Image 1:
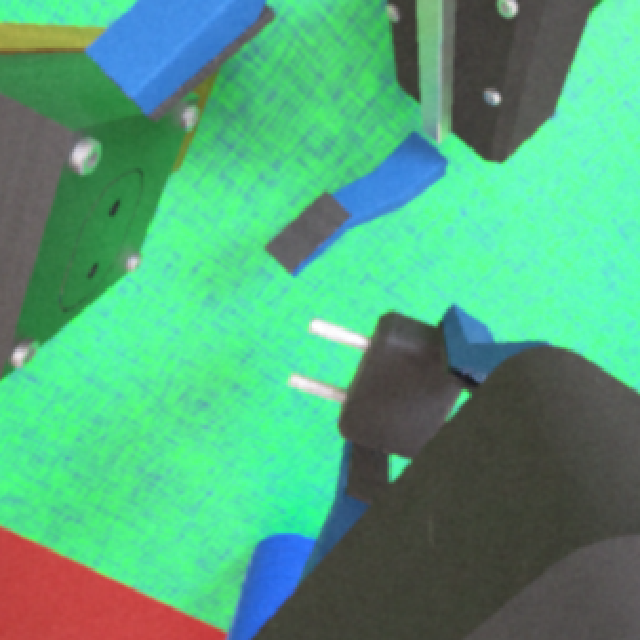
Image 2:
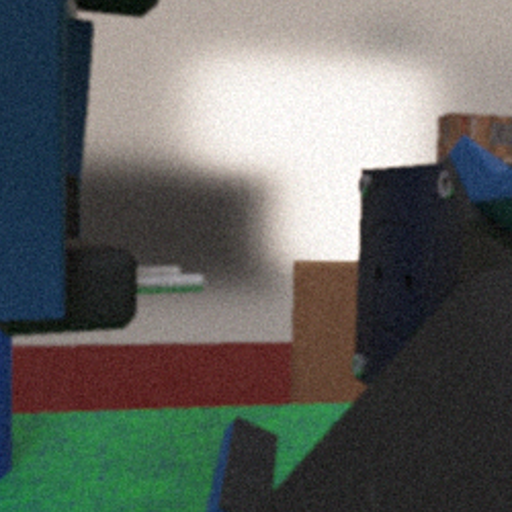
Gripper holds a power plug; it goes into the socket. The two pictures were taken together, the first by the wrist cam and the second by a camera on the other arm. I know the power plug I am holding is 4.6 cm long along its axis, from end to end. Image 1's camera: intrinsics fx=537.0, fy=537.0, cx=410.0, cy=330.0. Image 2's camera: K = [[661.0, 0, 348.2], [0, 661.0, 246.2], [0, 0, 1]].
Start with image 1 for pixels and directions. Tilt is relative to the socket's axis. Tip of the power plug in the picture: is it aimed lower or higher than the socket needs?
lower
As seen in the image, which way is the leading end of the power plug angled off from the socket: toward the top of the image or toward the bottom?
bottom
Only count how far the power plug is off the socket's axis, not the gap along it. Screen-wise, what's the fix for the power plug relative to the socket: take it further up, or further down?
Take it further up on the screen.
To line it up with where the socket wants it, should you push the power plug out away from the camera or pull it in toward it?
Pull in
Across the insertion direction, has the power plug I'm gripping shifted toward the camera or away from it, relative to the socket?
It has shifted away from the camera.
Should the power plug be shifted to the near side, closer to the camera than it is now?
Yes
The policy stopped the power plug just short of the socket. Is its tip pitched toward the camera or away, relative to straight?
Its tip is pitched away from the camera.
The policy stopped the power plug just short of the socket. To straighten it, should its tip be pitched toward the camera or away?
Its tip should be pitched toward the camera.
